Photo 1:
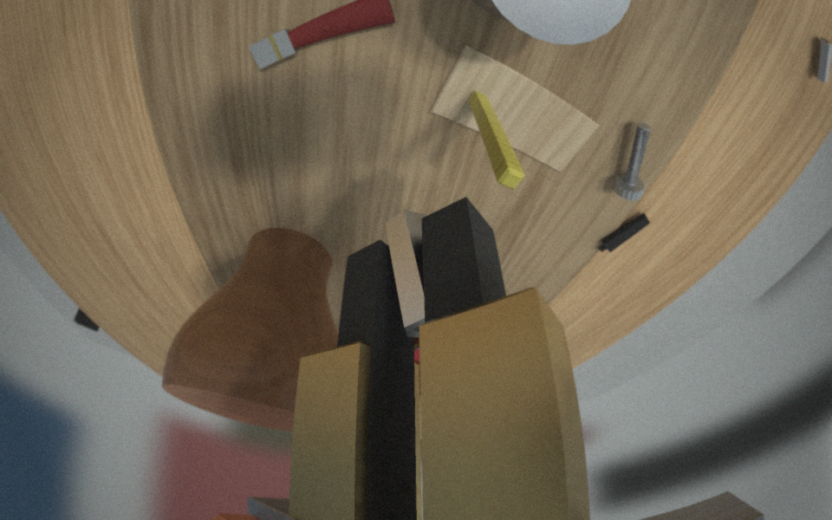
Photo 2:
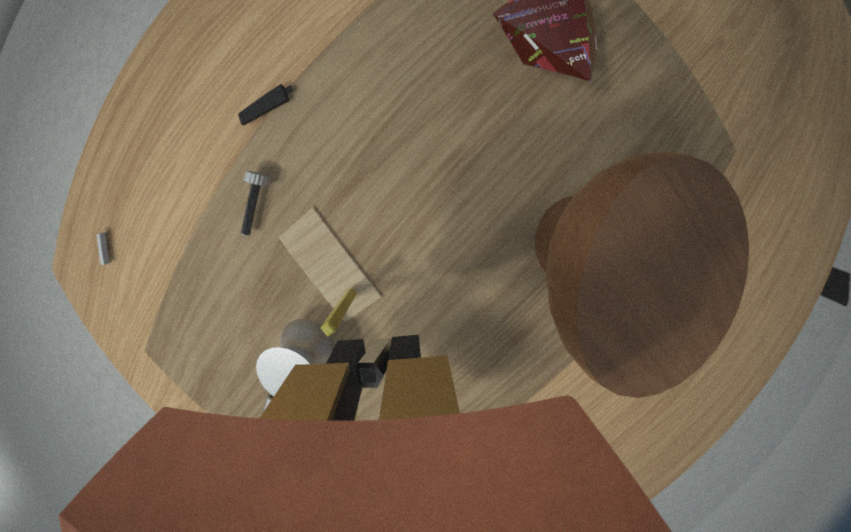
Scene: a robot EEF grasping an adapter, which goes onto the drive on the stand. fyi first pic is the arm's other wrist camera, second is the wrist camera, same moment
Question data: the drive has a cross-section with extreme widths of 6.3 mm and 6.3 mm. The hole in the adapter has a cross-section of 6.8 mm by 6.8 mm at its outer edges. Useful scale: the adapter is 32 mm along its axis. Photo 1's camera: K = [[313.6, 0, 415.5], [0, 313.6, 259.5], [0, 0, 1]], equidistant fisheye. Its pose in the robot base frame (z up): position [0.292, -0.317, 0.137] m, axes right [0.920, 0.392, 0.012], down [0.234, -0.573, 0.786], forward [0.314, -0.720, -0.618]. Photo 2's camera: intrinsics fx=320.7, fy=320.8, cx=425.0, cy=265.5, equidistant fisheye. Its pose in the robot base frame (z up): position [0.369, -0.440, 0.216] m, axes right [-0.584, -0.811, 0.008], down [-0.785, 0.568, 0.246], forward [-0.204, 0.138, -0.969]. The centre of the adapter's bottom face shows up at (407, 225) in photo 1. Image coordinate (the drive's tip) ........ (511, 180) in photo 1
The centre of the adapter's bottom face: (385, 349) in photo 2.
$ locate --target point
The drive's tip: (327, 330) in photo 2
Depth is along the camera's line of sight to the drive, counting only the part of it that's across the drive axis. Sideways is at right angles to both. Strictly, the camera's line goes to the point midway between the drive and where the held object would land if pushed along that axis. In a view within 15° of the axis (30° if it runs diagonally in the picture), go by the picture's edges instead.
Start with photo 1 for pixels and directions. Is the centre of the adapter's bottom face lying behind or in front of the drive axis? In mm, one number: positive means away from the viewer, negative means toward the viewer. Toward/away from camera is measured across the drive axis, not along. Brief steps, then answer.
Photo 1: leading end at (407, 225), drive at (511, 180)
Photo 2: leading end at (385, 349), drive at (327, 330)
Let g be the gap along the axis, d the offset away from photo 1's camera, and s the offset to the right in photo 1
s ≈ -32.3 mm
In photo 1 it looks 1.4 mm out along the axis: 0.65 g + 0.73 d + 0.2 s = 1.4
In photo 2 it looks -7.3 mm out along the axis: 0.51 g - 0.82 d + 0.24 s = -7.3
Solving: g = 7.5 mm, d = 4.1 mm
=> 4.1

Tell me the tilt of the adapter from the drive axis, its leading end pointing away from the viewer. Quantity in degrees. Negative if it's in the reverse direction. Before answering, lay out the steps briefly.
Leading end at (407, 225)
20 mm back along its center line: (420, 284)
If it were straight, that would be at (406, 283)
The difference has a component of 4.7 px away from the viewer
At about 2.34 px/mm, that's 4.7 / 2.34 = 2.0 mm
Its tail end leans asin(2.0 / 20) = 6° that way, so its leading end points toward the viewer
=> -6

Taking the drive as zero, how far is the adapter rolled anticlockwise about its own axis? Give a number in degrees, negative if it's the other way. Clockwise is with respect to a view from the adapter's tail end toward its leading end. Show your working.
Across its leading end, its midline runs from (390, 236) to (424, 214)
Matched to the drive, that would run from (399, 239) to (415, 210)
So it's rolled about 31° clockwise
=> -31

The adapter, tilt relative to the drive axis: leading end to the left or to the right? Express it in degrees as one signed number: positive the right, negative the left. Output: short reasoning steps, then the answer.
Leading end at (407, 225)
20 mm back along its center line: (420, 284)
If it were straight, that would be at (406, 283)
The difference has a component of 12.6 px to the right
At about 3.92 px/mm, that's 12.6 / 3.92 = 3.2 mm
Its tail end leans asin(3.2 / 20) = 9° that way, so its leading end points to the left
=> -9
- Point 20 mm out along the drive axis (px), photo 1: (529, 230)
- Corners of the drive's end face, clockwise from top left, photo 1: (509, 171), (523, 177), (513, 190), (499, 184)
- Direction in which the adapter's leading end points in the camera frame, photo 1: [-0.19, -0.81, 0.56]
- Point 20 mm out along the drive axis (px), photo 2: (316, 347)
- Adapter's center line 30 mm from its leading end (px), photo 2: (369, 373)
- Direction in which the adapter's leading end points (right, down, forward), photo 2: [0.11, -0.10, 0.99]
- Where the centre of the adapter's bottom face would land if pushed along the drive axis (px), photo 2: (386, 342)
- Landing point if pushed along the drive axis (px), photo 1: (407, 207)
